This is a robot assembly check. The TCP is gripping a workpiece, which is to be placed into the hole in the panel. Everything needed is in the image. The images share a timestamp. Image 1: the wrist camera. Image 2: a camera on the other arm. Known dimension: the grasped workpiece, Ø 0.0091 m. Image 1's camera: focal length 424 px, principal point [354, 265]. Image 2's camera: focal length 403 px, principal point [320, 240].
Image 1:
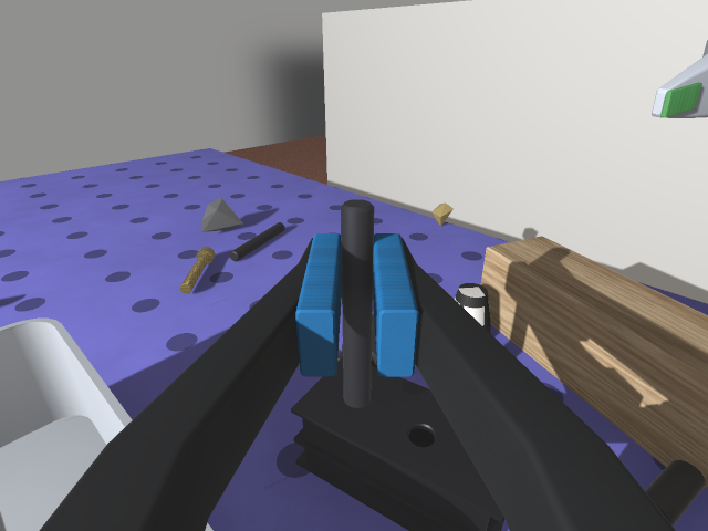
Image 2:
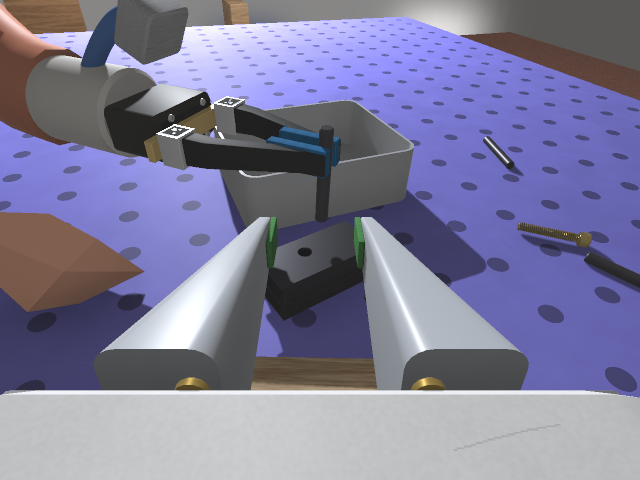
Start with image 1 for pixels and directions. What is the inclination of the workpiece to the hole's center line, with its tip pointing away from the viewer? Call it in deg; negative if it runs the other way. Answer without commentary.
-1

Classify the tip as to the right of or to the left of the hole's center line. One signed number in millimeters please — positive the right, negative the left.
-22.5

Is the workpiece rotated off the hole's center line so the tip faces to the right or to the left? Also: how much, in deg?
0°
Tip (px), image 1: [357, 400]
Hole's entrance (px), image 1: [421, 435]
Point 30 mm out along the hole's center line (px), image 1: [428, 367]
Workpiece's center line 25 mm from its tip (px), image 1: [357, 339]
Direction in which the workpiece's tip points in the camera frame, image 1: [0.00, 0.90, 0.43]
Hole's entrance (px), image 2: [304, 251]
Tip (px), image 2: [321, 219]
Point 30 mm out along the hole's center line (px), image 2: [305, 216]
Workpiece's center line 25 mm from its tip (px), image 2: [323, 189]
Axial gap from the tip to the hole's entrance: 13.9 mm
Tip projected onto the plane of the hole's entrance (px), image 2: [320, 235]
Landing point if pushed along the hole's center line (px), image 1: [357, 429]
